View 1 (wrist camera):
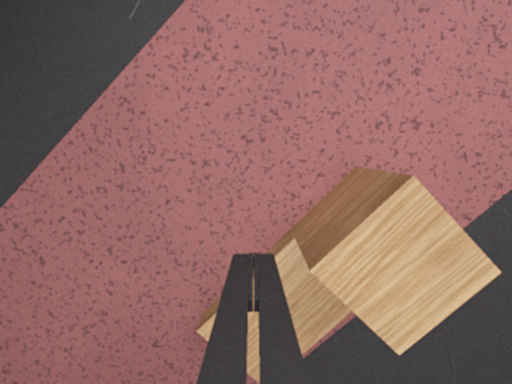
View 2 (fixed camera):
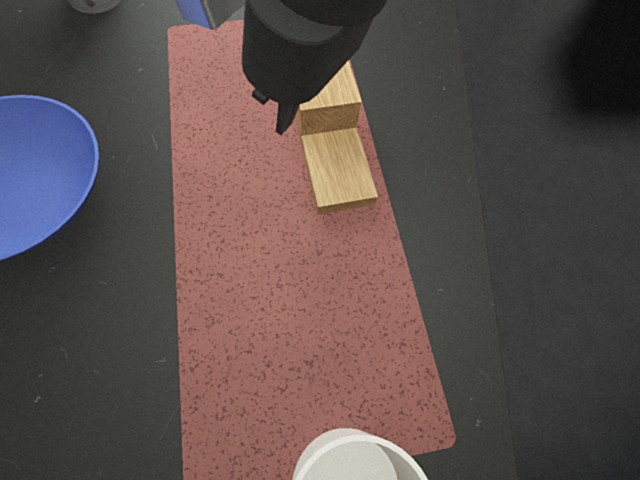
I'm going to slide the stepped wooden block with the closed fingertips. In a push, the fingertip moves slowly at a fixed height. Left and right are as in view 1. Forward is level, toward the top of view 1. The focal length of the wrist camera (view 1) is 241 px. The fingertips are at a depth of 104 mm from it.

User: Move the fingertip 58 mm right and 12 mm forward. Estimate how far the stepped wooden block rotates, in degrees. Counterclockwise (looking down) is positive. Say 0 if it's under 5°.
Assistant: -17

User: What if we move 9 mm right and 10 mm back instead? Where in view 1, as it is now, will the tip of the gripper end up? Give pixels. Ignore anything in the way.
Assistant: (274, 279)

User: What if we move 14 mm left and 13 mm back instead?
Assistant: (222, 286)

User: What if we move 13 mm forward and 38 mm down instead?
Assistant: (253, 207)
